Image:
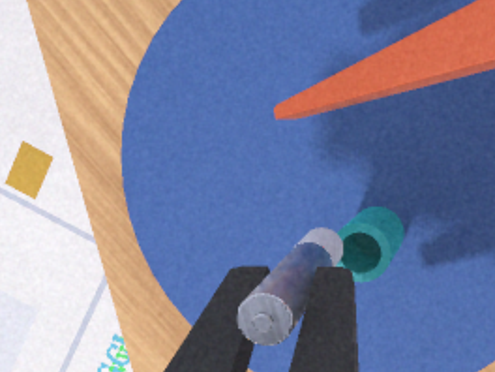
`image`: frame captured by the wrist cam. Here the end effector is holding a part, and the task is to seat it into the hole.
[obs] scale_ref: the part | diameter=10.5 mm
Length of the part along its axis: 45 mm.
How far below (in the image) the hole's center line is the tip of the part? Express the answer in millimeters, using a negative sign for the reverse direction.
-3.9
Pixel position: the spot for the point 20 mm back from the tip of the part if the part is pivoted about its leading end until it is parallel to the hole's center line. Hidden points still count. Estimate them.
(298, 269)
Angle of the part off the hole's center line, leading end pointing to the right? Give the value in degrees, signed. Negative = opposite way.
-1.3
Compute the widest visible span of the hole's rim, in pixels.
43
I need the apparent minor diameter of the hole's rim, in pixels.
40
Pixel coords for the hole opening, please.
(360, 253)
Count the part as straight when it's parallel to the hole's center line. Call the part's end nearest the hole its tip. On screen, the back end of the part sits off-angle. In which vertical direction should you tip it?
Up
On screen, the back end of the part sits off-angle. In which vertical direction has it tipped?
Down
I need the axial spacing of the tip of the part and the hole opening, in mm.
9.2
